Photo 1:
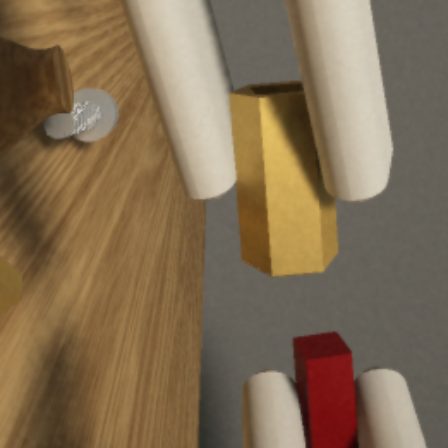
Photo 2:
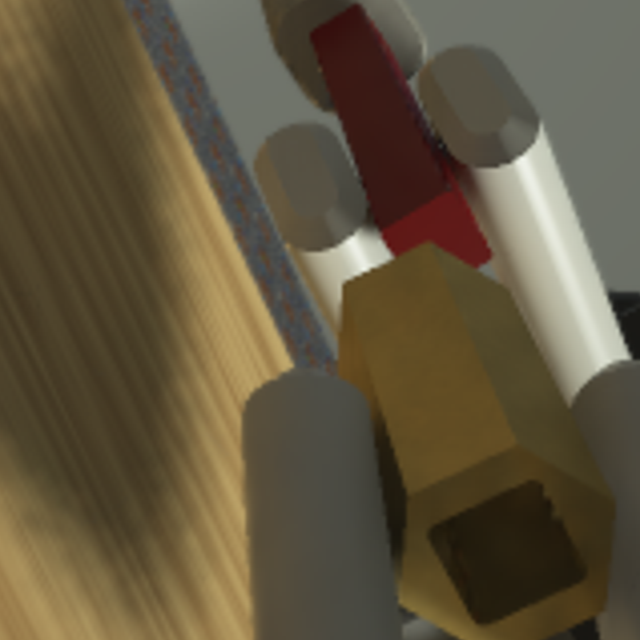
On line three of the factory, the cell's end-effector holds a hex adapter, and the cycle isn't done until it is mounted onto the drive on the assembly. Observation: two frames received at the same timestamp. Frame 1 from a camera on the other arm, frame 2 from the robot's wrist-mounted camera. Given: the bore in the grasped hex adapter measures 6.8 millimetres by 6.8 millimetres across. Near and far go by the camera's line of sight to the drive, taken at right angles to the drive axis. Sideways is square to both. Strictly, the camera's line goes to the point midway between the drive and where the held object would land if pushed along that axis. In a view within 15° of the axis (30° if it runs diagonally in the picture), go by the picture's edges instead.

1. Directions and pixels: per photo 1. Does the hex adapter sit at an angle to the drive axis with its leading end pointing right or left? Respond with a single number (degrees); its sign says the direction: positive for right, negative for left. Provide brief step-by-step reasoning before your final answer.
Leading end at x=290, y=258
20 mm back along its center line: x=280, y=110
If it were straight, that would be at x=278, y=109
The difference has a component of 1.6 px right
At about 7.81 px/mm, that's 1.6 / 7.81 = 0.2 mm
Its back end leans asin(0.2 / 20) = 1° that way, so its leading end points left
=> -1
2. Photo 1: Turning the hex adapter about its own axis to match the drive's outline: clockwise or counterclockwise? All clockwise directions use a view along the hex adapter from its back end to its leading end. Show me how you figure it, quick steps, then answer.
Across its leading end, its midline runs from x=245, y=262 to x=335, y=254
Matched to the drive, that would run from x=245, y=264 to x=334, y=252
So it's rolled about 6° clockwise
=> counterclockwise
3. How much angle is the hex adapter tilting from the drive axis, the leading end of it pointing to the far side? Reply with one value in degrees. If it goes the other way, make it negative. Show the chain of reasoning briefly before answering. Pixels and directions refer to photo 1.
If it were straight, the hex adapter would be seen about 69° from end-on
It's seen about 67° from end-on
Its back end leans 69 - 67 = 2° to the near side, so its leading end points to the far side
=> 2
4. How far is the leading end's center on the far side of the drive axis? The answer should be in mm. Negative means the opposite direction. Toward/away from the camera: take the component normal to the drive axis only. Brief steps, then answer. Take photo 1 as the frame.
Photo 1: leading end at x=290, y=258, drive at x=321, y=345
Photo 2: leading end at x=421, y=327, drive at x=436, y=245
Let g be the gap along the axis, d the offset away from photo 1's camera, and s the offset to the right in photo 1
s ≈ -3.2 mm
In photo 1 it looks 10.7 mm out along the axis: 0.89 g + 0.45 d + 0.01 s = 10.7
In photo 2 it looks 4.5 mm out along the axis: 0.46 g - 0.89 d + 0.07 s = 4.5
Solving: g = 11.7 mm, d = 0.7 mm
=> 0.7
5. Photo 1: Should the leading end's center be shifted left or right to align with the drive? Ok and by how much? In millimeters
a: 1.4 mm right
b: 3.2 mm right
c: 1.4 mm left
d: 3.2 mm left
b
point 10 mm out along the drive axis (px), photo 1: x=315, y=272
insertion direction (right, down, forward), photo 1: [0.09, 0.99, 0.09]
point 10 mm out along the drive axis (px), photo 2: x=464, y=310
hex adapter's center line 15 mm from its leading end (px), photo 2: x=473, y=464
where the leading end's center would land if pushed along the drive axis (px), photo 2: x=392, y=249
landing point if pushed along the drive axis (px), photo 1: x=296, y=343
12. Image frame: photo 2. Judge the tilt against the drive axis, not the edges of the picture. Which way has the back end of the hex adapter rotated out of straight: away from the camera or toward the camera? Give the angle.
Away from the camera, 2°
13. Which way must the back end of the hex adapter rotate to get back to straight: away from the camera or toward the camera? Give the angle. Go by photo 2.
Toward the camera, 2°
